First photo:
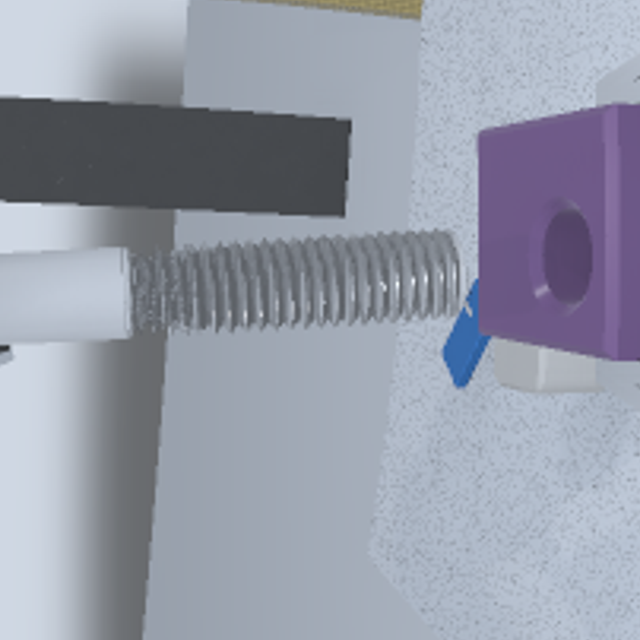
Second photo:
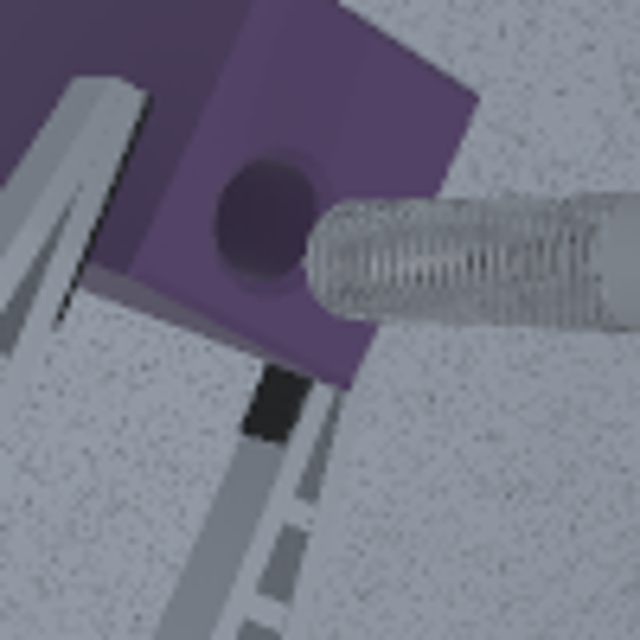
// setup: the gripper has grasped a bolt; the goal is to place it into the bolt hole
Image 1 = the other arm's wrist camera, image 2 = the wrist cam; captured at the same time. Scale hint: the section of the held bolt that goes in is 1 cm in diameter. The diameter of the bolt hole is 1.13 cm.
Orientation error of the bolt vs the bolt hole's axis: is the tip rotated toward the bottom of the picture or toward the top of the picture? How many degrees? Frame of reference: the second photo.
9° down
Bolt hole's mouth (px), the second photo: (275, 221)
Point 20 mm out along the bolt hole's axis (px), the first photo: (408, 258)
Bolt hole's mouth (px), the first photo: (558, 256)
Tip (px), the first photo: (453, 273)
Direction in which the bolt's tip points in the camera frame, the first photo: [1.00, -0.06, -0.05]
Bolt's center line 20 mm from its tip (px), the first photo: (274, 284)
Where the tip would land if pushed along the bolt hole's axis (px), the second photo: (254, 233)
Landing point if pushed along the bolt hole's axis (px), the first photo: (567, 270)
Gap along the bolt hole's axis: 15.4 mm
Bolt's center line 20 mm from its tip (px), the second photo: (503, 261)
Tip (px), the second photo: (350, 261)
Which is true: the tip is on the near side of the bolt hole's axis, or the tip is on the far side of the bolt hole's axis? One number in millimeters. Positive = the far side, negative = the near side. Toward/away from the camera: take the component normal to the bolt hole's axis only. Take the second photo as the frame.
-1.9
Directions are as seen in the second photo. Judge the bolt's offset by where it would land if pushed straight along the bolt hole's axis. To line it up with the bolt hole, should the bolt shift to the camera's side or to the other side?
the other side
